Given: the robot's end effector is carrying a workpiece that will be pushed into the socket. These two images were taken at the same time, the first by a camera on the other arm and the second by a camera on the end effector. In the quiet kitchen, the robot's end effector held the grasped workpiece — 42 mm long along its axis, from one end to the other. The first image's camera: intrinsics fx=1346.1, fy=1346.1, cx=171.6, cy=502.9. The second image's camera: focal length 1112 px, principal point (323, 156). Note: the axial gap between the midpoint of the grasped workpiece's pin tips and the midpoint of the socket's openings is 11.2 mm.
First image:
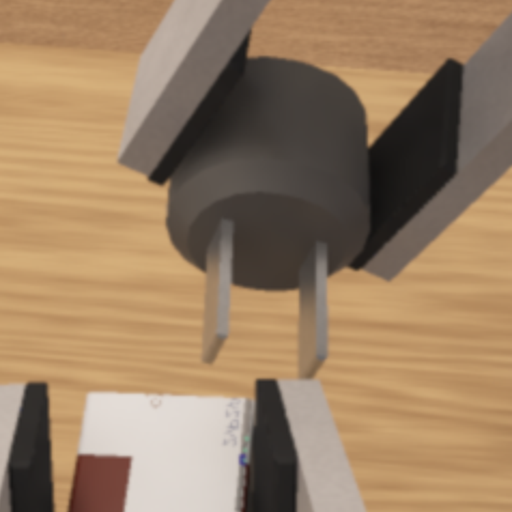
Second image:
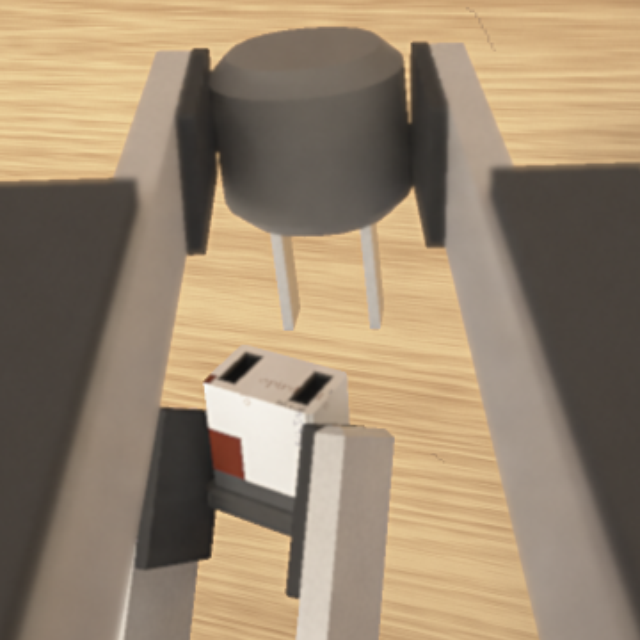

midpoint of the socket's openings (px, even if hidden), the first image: (174, 422)
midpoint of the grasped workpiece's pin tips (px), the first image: (263, 362)
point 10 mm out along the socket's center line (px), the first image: (183, 353)
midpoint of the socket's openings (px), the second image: (275, 377)
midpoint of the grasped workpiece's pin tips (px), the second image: (334, 320)
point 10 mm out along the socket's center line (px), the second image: (270, 322)
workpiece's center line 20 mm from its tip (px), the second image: (320, 197)
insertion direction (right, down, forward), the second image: [0.06, 0.91, 0.41]
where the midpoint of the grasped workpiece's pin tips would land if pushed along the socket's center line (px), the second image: (338, 383)
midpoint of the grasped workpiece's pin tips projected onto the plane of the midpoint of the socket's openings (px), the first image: (256, 439)

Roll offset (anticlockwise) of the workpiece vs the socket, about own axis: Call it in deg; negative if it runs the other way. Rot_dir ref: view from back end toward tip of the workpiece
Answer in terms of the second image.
21

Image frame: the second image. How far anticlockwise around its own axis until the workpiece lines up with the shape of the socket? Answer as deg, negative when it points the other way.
-21

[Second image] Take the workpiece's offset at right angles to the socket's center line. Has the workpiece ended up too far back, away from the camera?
No

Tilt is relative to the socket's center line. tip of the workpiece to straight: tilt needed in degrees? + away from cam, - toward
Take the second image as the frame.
+2°

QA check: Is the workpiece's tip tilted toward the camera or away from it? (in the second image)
The tip is tilted 2° toward the camera.

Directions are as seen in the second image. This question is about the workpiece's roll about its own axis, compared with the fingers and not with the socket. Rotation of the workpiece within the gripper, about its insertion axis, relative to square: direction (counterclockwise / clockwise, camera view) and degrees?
clockwise, 9°

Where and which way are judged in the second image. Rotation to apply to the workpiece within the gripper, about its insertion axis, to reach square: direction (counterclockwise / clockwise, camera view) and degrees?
counterclockwise, 9°

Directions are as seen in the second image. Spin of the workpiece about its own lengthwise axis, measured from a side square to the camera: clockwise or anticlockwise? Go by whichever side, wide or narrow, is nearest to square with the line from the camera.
clockwise

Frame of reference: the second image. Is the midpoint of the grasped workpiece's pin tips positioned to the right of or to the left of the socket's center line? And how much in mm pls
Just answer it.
right, 9.6 mm

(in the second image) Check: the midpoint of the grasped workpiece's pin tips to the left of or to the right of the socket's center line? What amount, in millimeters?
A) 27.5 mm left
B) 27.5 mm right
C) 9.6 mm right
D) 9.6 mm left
C
